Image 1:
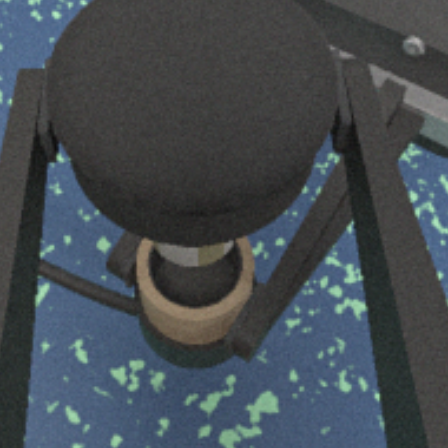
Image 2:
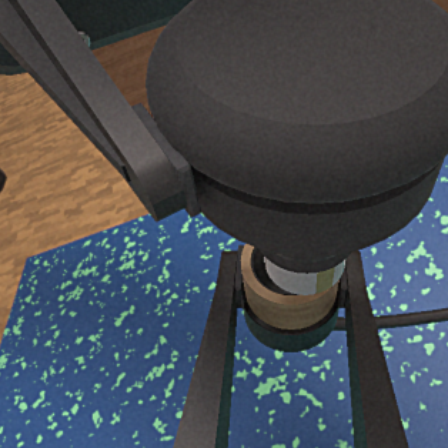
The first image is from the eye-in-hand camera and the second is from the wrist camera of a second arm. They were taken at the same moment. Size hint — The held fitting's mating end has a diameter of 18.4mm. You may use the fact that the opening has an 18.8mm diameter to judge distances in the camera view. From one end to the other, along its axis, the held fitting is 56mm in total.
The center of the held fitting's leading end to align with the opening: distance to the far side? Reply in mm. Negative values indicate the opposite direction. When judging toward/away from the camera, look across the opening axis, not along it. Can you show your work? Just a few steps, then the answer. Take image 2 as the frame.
Image 2: tip at [304, 261], opening at [291, 259]
Image 1: tip at [193, 227], opening at [195, 262]
Let g be the gap along the axis, d the offset away from image 2's camera, and s the offset to the right in image 2
s ≈ 3.3 mm
In image 2 it looks -0.5 mm out along the axis: 0.54 g + 0.84 d - 0.02 s = -0.5
In image 1 it looks 7.1 mm out along the axis: 0.41 g - 0.73 d + 0.54 s = 7.1
Solving: g = 5.6 mm, d = -4.1 mm
Answer: 4.1
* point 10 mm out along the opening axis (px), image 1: [194, 240]
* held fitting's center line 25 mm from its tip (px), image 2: [307, 190]
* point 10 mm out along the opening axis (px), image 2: [291, 235]
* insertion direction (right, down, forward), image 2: [0.00, 0.56, 0.83]
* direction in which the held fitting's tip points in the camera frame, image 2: [0.01, 0.56, 0.83]
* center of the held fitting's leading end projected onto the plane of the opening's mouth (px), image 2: [304, 274]
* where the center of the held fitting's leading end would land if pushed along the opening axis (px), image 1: [193, 239]
